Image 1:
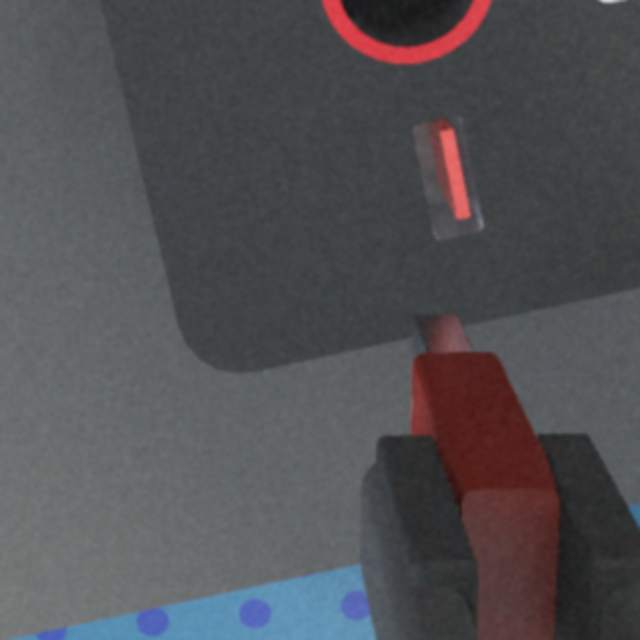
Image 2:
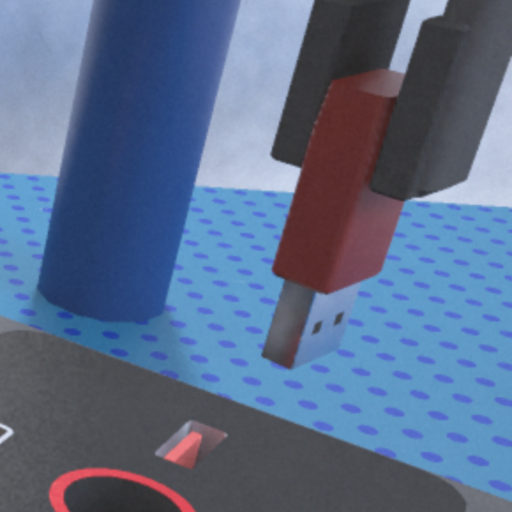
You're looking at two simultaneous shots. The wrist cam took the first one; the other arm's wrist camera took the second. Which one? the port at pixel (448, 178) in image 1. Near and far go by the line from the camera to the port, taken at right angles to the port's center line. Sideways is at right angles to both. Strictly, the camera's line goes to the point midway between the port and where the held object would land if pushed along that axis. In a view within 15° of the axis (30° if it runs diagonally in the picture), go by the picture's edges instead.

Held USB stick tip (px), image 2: (299, 353)
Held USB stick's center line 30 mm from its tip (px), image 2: (366, 145)
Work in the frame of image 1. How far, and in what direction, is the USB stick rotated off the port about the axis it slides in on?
12 degrees clockwise
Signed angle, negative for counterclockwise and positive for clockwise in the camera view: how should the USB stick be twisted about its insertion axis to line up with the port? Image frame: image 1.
-12°
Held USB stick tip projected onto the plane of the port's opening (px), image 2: (279, 419)
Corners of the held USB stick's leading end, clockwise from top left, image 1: (412, 313), (458, 313), (455, 427), (410, 427)
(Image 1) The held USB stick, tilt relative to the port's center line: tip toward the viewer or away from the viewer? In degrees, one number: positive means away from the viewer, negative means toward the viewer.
0
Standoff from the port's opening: 10.5 mm
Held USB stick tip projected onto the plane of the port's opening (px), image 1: (418, 331)
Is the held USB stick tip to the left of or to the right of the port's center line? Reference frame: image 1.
Left
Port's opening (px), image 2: (191, 443)
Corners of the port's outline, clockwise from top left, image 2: (153, 453), (190, 419), (228, 433), (192, 469)
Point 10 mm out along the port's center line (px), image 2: (208, 379)
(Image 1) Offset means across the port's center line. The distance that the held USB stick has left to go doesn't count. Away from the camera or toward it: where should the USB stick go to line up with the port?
Toward it
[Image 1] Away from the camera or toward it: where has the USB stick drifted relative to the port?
Away from it
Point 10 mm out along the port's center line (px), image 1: (465, 207)
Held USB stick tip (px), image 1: (434, 371)
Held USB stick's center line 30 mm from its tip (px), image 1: (489, 517)
